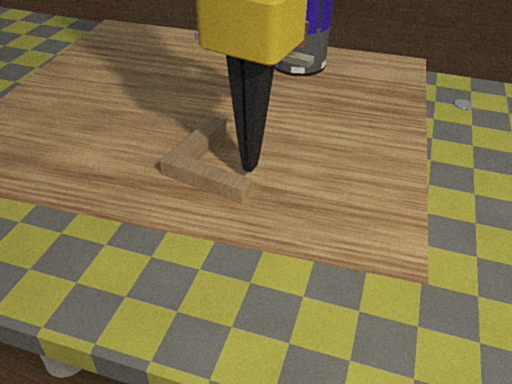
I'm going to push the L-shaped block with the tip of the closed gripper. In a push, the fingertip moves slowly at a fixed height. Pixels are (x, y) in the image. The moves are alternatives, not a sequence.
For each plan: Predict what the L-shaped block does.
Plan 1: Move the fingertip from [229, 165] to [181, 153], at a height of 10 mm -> It slides along with almost no turn.
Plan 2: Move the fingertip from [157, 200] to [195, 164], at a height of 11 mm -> It slides along with almost no turn.
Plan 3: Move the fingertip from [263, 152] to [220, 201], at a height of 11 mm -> It slides, and turns clockwise by about 30° (seen from above).
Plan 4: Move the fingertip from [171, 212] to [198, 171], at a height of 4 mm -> It slides along with almost no turn.
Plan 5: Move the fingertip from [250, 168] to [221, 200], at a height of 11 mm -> It slides, and turns clockwise by about 30° (seen from above).
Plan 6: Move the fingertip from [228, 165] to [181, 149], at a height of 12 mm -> It slides along with almost no turn.
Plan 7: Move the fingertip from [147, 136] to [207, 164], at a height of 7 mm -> It slides along with almost no turn.
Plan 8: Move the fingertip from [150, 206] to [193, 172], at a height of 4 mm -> It slides along with almost no turn.
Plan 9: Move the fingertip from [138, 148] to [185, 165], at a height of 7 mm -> It slides, and turns counterclockwise by about 5° (seen from above).
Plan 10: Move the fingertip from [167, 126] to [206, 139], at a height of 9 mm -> It slides, and turns clockwise by about 10° (seen from above).
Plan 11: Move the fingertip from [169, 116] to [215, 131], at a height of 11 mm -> It slides, and turns clockwise by about 15° (seen from above).
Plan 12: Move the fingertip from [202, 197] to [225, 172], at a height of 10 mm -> It slides, and turns counterclockwise by about 20° (seen from above).
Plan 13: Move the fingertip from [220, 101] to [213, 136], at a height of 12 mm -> It slides along with almost no turn.
